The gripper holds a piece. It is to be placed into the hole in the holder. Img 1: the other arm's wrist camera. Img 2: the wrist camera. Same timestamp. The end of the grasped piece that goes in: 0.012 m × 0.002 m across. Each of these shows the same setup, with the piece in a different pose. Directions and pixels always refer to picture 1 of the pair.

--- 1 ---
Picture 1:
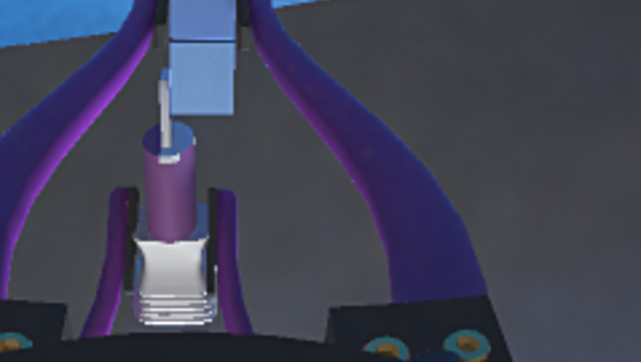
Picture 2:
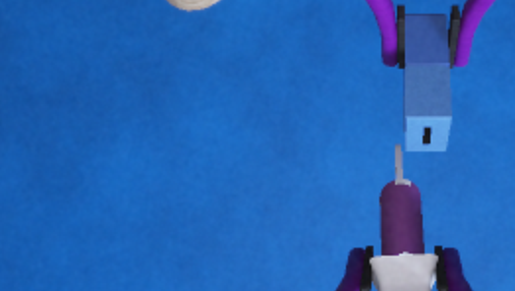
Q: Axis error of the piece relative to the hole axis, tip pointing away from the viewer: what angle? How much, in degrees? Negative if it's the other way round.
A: 11

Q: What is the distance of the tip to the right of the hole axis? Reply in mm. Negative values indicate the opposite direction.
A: -8.3
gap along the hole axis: 1.7 mm

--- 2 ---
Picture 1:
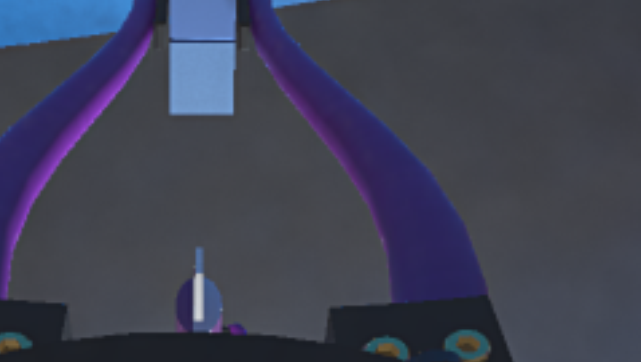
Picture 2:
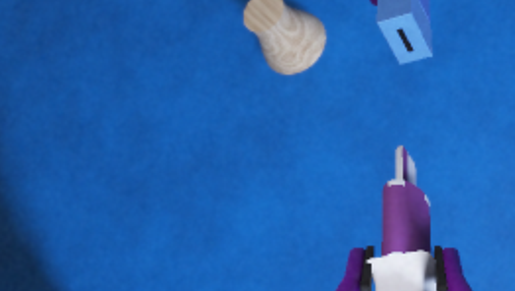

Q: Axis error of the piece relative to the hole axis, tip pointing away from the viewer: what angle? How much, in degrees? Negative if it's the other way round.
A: 0

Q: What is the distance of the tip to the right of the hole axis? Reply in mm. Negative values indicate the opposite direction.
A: -0.1
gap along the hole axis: 51.0 mm

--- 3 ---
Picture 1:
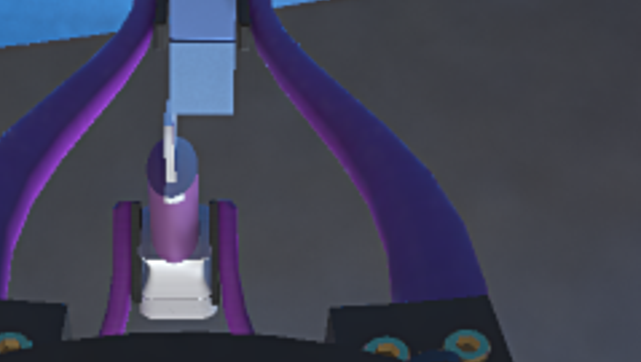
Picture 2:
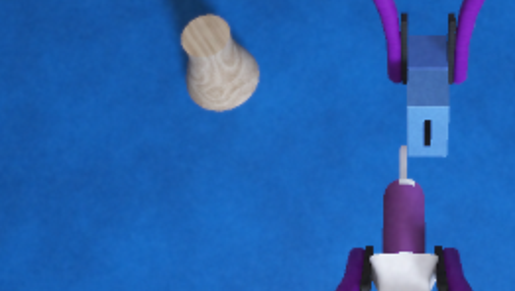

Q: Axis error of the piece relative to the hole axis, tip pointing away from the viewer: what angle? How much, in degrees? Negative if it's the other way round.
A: -6

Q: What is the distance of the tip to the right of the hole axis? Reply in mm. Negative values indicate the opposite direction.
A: -7.3
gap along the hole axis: 7.6 mm
